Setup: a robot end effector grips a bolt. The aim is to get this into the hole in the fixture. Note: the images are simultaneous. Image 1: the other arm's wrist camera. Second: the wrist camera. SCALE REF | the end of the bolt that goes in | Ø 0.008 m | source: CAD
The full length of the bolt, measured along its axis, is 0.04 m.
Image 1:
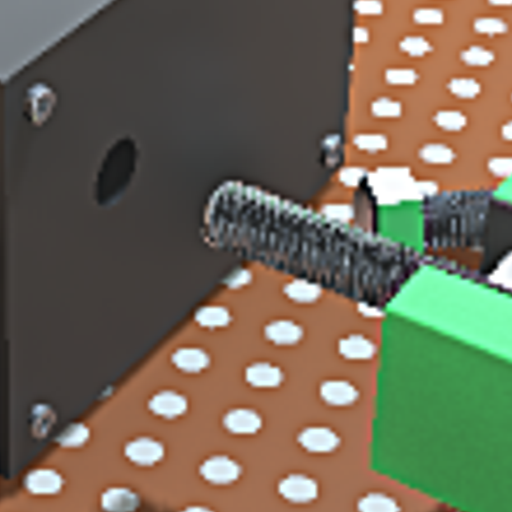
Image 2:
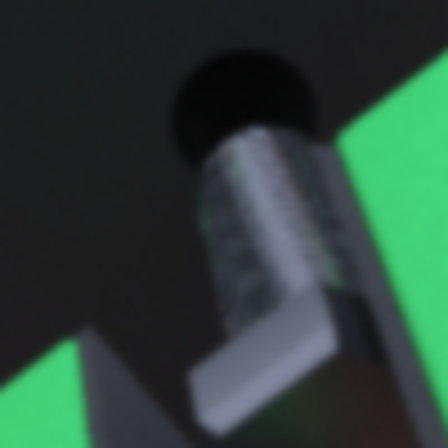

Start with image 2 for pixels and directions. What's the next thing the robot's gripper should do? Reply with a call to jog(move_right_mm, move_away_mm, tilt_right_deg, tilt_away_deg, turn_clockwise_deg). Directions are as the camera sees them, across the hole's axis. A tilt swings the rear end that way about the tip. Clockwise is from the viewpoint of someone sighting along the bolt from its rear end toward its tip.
jog(0.0, 0.0, 0, 0, 0)
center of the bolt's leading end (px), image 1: (219, 212)
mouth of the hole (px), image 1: (116, 173)
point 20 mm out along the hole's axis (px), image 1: (266, 229)
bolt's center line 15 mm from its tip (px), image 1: (337, 256)
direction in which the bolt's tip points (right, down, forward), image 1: [-0.78, -0.31, 0.54]
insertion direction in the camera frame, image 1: [-0.79, -0.31, 0.53]
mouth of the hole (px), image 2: (244, 119)
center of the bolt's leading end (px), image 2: (267, 194)
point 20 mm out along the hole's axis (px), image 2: (278, 229)
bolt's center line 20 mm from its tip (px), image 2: (305, 322)
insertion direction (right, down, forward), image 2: [0.00, -0.35, 0.94]
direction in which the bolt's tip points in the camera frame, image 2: [0.00, -0.35, 0.94]
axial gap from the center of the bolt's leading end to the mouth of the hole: 14.0 mm
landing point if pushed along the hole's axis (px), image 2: (245, 120)
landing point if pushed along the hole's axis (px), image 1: (116, 173)
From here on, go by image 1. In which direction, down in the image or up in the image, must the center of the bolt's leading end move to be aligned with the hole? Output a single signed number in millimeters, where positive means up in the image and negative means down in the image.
0.0
